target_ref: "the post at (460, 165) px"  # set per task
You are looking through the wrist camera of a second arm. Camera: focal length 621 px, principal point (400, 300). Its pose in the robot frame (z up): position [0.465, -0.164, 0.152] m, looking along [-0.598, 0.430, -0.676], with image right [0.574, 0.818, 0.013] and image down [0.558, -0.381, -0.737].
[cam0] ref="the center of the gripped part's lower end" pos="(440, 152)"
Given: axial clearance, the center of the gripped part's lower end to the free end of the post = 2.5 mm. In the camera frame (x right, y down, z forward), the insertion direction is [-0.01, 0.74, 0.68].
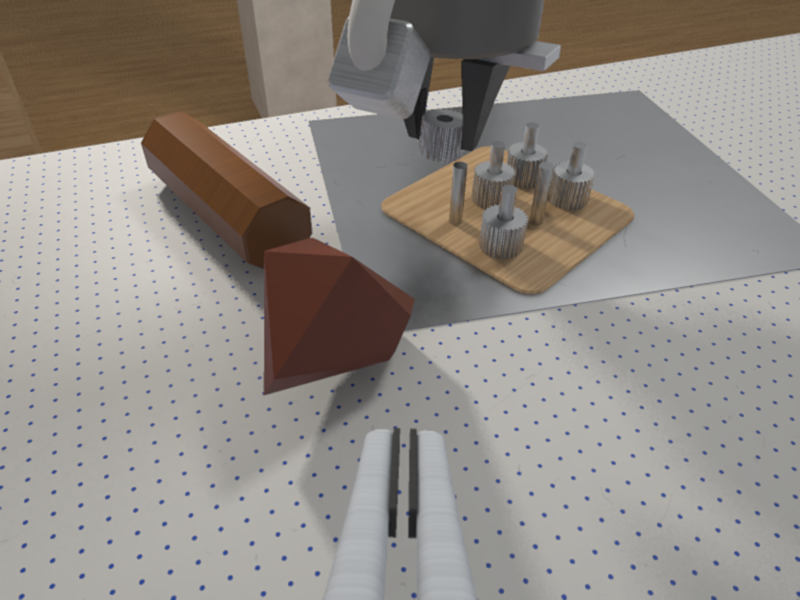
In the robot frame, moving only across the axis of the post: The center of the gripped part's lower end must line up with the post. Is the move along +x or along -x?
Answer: +x
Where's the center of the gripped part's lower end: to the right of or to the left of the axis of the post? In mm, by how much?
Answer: 10.4 mm left
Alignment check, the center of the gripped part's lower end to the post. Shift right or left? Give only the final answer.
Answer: Right
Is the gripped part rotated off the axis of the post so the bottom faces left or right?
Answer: Left
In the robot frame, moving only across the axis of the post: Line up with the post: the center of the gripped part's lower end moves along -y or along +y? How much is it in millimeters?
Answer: 3.0 mm +y
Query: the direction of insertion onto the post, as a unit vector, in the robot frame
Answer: [0.00, 0.00, -1.00]
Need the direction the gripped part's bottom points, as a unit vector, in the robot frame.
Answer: [-0.01, -0.06, -1.00]
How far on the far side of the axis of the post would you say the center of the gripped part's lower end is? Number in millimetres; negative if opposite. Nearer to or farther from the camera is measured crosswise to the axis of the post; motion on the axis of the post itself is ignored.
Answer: 7.5
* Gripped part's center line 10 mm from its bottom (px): (443, 134)
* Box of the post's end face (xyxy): [453, 161, 467, 169]
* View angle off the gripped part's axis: 63°
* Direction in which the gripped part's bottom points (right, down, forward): [-0.07, 0.75, 0.65]
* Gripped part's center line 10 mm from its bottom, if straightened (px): (442, 134)
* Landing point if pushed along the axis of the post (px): (440, 156)
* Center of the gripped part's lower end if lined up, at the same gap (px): (460, 160)
